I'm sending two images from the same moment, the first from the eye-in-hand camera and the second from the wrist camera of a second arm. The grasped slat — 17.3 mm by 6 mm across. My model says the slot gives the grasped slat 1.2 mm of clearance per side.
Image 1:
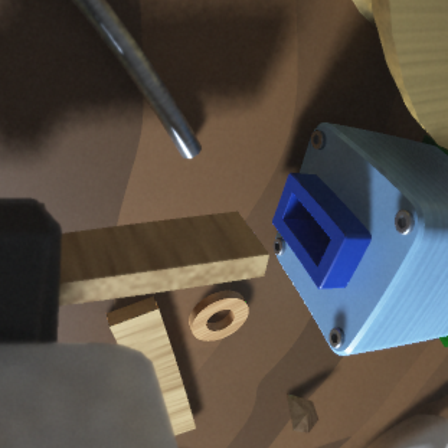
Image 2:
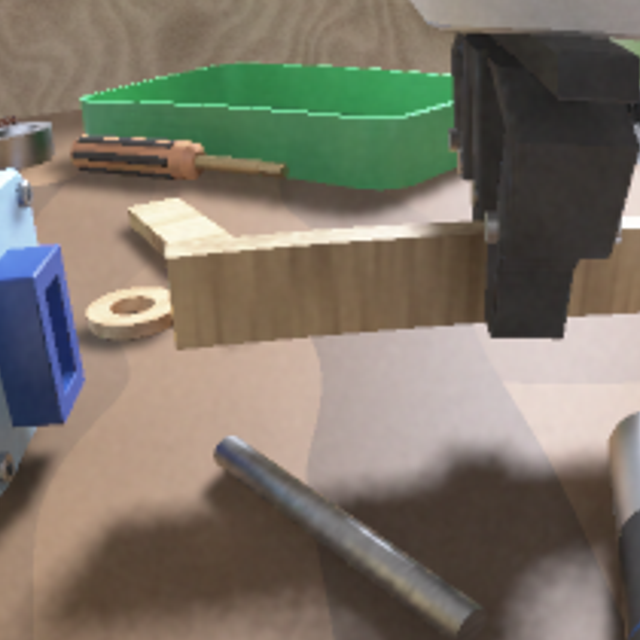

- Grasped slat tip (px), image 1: (251,242)
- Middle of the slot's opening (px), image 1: (304,228)
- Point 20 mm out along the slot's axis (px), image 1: (243,227)
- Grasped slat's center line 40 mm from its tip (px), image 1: (85,264)
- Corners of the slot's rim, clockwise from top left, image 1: (292,193), (330,239), (317,265), (282,218)
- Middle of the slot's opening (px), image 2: (61,334)
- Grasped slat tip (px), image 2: (169,297)
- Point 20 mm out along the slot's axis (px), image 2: (172,327)
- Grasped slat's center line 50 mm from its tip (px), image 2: (455,273)
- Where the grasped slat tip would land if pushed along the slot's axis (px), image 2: (56,305)
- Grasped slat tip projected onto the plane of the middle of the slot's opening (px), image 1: (314,242)

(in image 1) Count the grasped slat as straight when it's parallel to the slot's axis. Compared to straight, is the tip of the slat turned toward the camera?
Yes

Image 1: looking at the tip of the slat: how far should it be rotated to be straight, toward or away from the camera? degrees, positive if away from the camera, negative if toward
+6°

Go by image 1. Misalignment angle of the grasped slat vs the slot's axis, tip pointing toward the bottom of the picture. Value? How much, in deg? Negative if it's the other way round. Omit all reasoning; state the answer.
-6

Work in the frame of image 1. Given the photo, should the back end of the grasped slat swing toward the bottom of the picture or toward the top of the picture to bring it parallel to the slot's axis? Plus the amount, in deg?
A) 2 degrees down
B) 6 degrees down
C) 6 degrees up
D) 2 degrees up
C

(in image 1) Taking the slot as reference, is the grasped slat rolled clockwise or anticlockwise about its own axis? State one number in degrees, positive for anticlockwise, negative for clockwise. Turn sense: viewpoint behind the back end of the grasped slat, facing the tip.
+3

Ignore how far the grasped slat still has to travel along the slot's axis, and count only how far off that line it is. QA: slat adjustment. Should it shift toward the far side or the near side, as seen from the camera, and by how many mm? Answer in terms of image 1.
Far side, 4.1 mm
